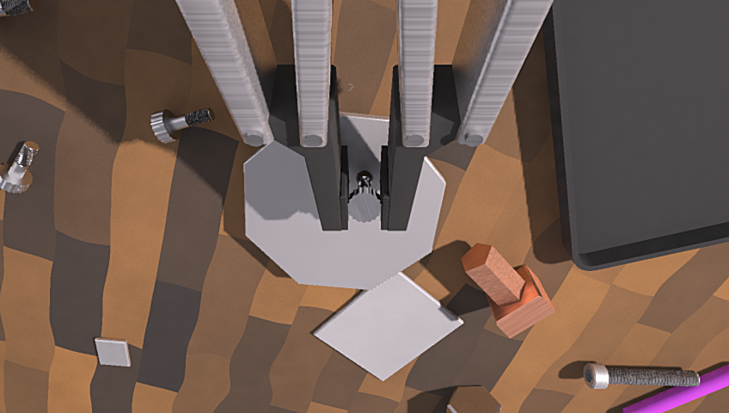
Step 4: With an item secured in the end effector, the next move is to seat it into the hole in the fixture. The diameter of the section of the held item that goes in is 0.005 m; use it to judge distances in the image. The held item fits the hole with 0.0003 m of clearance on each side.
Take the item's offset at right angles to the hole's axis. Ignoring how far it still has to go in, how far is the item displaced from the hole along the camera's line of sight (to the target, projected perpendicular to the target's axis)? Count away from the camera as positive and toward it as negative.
+2 mm
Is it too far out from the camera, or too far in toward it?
Too far out from the camera, 2 mm.
